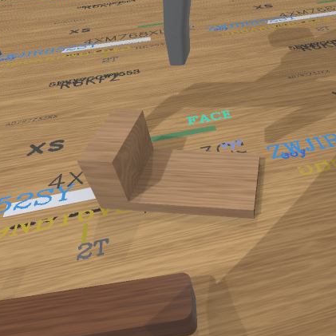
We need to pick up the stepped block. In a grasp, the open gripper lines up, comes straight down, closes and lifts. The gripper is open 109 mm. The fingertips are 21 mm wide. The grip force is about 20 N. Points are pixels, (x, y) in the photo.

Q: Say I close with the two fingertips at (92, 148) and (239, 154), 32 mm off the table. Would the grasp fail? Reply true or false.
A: false
